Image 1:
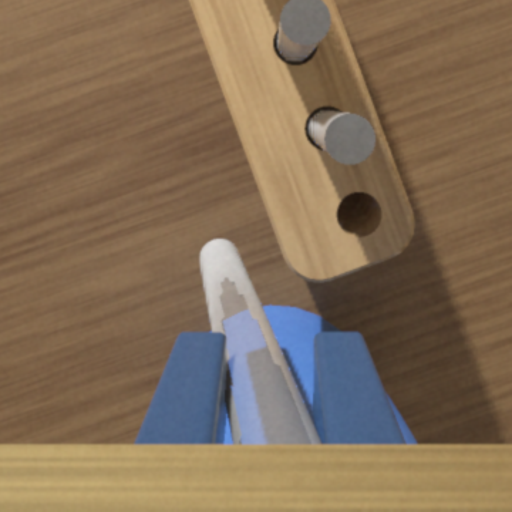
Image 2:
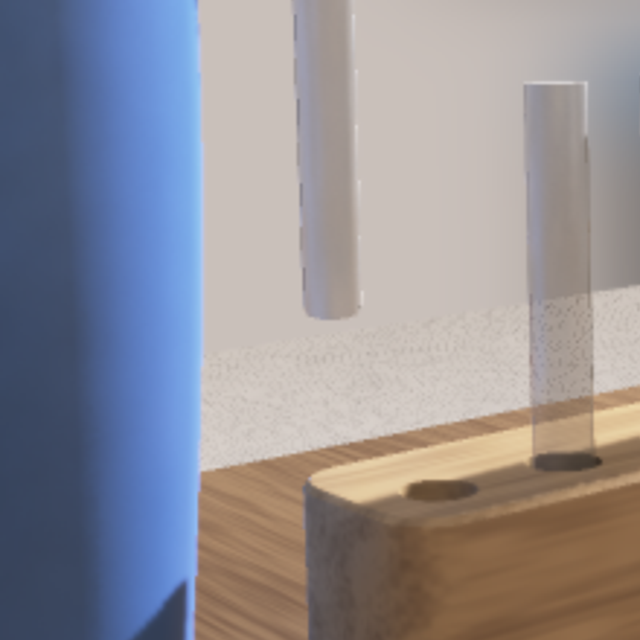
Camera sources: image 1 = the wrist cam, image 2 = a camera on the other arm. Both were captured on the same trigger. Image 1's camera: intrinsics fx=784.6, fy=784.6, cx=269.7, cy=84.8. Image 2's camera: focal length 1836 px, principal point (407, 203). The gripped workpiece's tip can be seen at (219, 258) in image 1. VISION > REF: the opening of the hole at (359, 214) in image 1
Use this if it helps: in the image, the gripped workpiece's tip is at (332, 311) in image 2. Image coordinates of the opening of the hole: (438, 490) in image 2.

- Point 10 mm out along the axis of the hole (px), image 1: (364, 221)
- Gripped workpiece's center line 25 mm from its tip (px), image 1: (228, 289)
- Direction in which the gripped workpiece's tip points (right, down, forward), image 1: [-0.13, 0.00, 0.99]
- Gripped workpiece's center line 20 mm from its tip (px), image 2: (328, 175)
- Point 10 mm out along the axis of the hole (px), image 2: (436, 414)
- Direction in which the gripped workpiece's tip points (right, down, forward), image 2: [0.02, 0.97, 0.25]
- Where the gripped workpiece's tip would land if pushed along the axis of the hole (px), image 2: (337, 439)
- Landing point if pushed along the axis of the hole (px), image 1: (224, 242)

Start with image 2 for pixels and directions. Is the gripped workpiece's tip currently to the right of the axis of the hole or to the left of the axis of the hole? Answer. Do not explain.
Left

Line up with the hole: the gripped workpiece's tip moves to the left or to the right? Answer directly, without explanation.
Right

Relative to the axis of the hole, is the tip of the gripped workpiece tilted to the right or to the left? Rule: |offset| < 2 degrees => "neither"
neither

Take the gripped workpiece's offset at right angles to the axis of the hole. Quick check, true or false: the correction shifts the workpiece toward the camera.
True

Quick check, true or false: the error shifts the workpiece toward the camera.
False

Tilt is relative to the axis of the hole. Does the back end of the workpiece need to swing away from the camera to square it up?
Yes
